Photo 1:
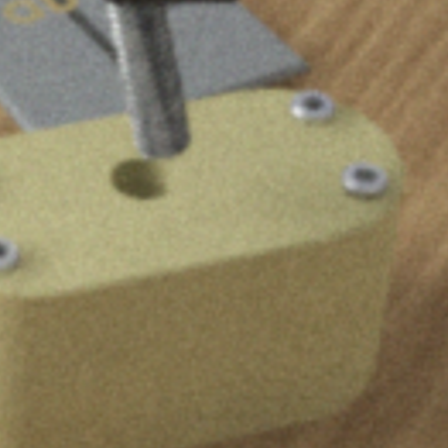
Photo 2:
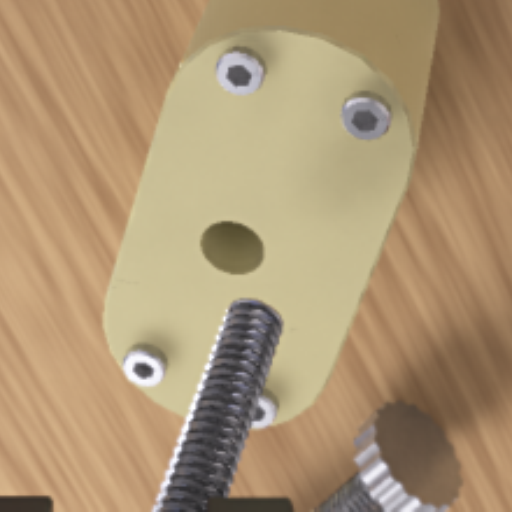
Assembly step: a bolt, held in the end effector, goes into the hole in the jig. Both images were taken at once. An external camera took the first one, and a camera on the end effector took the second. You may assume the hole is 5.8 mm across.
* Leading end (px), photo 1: [164, 143]
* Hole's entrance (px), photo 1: [142, 178]
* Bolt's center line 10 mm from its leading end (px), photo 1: [146, 54]
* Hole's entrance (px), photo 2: [232, 248]
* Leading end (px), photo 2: [256, 315]
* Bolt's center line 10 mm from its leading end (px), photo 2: [219, 421]
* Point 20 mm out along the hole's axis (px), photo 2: [175, 422]
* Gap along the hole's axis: 6.8 mm
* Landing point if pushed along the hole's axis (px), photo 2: [272, 261]
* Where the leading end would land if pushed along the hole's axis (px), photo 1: [159, 203]
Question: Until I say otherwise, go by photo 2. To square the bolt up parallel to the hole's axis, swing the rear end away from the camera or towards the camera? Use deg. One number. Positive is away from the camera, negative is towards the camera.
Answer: -12
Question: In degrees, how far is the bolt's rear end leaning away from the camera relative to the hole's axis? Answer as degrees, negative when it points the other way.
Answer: 12
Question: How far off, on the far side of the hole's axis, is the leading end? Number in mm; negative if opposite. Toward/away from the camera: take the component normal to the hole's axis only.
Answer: 0.0
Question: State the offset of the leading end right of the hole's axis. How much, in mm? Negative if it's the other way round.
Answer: 3.7
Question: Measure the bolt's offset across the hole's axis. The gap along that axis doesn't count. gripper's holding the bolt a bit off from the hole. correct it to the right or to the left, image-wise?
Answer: to the left
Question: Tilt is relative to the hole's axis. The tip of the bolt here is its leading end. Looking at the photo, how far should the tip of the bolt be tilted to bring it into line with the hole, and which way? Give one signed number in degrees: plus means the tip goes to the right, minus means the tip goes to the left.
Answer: -3°
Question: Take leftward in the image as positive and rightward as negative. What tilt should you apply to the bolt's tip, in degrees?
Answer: 3°
